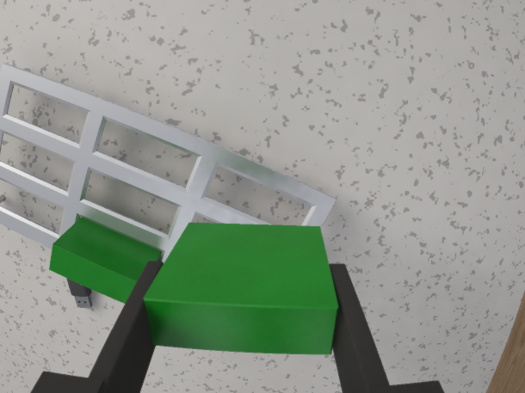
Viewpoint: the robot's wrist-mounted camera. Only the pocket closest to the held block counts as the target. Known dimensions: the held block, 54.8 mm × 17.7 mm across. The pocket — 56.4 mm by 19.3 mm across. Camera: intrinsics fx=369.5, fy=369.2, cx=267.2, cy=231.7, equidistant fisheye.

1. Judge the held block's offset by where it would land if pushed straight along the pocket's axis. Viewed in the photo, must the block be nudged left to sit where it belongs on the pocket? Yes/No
No
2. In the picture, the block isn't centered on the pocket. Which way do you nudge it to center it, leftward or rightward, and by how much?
Rightward, 1 mm
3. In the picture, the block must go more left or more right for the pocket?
More right
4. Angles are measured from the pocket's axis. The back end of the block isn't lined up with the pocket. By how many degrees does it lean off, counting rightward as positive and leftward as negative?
-2.9°
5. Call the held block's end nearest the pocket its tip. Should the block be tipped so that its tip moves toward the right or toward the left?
Its tip should move toward the left.
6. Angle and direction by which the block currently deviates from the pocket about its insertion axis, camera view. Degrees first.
24.0° counterclockwise
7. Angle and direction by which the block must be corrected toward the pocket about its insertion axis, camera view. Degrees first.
24.0° clockwise
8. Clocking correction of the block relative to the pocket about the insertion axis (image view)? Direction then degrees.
CW 24.0 deg
